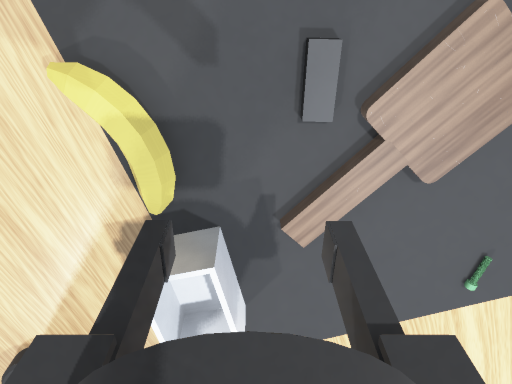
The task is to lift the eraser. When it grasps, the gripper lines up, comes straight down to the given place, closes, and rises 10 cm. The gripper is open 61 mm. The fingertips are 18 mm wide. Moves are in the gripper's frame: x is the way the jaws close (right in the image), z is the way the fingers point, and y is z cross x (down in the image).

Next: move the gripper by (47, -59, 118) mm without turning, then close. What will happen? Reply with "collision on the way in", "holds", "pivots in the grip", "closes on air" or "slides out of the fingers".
holds

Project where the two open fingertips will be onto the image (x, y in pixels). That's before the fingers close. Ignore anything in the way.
(277, 51) and (373, 52)

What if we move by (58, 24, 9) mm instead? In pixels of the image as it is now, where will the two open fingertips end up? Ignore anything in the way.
(307, 270) and (437, 271)

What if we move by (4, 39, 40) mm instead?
(201, 254) and (309, 255)

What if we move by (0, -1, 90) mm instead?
(201, 154) and (297, 154)

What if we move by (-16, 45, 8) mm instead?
(152, 304) and (277, 304)
